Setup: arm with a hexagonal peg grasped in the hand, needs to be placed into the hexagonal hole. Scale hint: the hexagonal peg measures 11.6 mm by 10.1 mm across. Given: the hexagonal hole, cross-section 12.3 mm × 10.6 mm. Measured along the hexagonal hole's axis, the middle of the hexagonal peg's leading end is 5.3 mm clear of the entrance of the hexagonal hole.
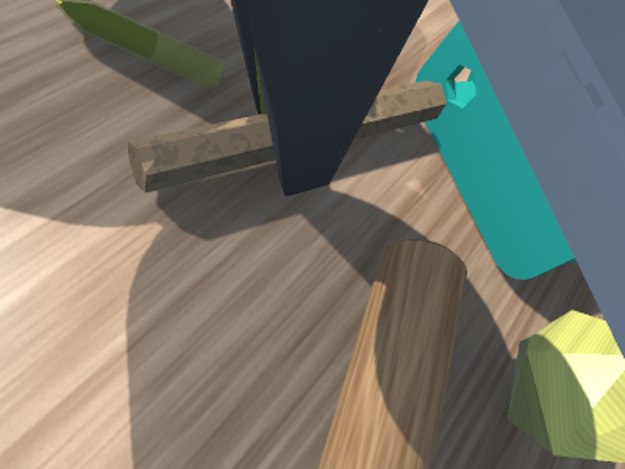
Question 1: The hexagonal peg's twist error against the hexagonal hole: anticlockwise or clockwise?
The twist error is anticlockwise.
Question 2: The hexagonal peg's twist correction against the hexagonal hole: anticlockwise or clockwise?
The twist correction is clockwise.
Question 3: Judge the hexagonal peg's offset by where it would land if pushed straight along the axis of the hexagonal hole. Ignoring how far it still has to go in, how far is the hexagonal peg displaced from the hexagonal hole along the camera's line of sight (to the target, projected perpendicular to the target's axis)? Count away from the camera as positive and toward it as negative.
+6.2 mm
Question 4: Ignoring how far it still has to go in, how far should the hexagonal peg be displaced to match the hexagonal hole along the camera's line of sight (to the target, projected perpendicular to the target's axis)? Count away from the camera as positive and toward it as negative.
-6.2 mm
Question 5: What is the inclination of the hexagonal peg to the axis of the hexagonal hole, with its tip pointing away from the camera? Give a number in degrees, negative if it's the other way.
3
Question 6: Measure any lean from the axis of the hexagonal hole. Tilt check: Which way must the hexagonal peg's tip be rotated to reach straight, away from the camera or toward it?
The tip must be rotated 3° toward the camera.
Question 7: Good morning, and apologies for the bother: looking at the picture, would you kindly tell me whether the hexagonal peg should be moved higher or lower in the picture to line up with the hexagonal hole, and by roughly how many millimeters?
Higher, by 3.0 mm
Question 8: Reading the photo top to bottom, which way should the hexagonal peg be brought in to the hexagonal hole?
Toward the top
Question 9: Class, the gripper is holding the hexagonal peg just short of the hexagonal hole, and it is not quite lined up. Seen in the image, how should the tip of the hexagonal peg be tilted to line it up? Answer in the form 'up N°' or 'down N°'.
down 6°
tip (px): [431, 99]
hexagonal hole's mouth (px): [460, 86]
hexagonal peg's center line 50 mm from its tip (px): [289, 132]
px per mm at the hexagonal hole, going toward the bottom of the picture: 3.6
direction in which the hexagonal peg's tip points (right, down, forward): [0.84, -0.29, 0.46]
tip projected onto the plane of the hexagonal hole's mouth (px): [444, 98]
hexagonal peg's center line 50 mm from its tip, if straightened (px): [281, 112]
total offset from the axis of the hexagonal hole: 6.9 mm
